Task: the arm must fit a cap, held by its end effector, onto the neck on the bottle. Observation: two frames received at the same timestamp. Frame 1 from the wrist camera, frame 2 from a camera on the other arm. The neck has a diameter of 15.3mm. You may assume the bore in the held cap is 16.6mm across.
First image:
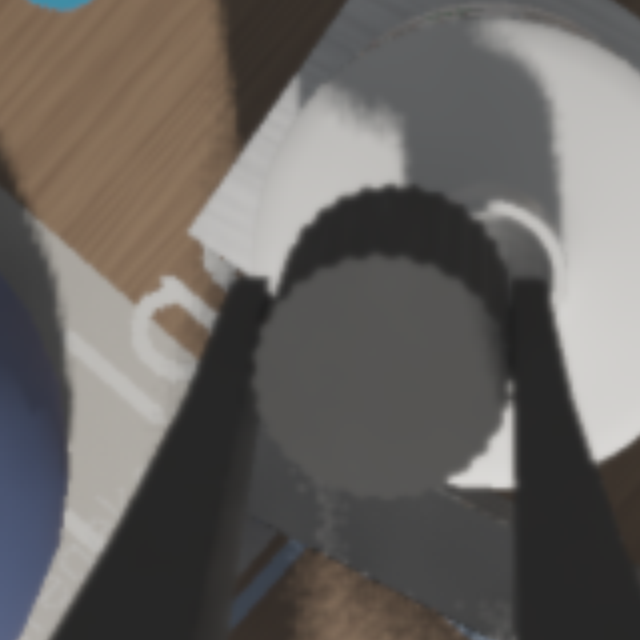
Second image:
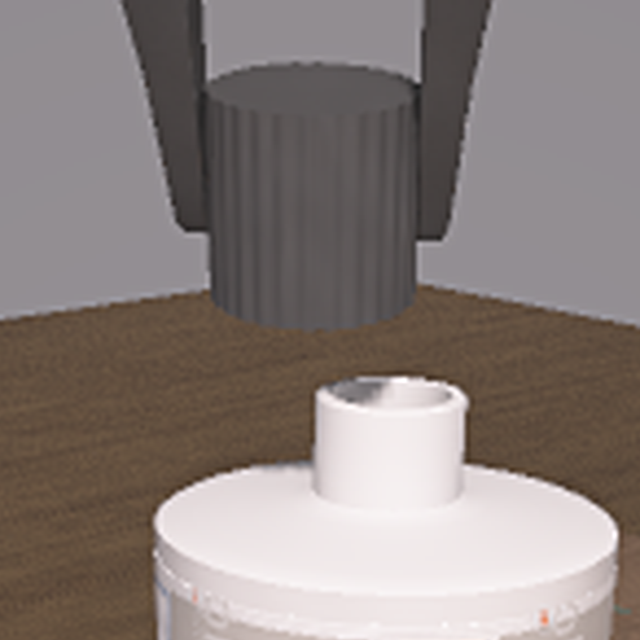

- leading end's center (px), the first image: (395, 293)
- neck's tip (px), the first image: (487, 278)
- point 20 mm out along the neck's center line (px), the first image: (487, 322)
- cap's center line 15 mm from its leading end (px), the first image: (385, 356)
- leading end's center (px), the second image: (312, 294)
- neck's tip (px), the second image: (391, 393)
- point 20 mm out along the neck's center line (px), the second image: (398, 186)
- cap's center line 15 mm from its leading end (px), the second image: (313, 139)
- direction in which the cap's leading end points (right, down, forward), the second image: [-0.01, 0.83, 0.56]
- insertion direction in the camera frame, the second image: [-0.02, 0.91, 0.42]
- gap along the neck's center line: 9.5 mm
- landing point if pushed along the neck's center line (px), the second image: (310, 389)
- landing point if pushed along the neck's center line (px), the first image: (400, 274)

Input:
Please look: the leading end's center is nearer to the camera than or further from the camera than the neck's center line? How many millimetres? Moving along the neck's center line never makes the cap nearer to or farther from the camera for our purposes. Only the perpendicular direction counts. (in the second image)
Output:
further, 0.8 mm

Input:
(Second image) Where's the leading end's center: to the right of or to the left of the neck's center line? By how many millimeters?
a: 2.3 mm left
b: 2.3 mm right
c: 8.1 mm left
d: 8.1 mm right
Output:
c

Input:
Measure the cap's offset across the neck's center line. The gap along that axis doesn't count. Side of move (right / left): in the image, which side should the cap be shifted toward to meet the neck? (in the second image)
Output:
Right

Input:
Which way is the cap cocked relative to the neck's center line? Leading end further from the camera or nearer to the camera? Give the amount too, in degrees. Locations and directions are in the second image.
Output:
further, 9 deg

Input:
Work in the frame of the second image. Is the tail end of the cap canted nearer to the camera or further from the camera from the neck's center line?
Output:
nearer
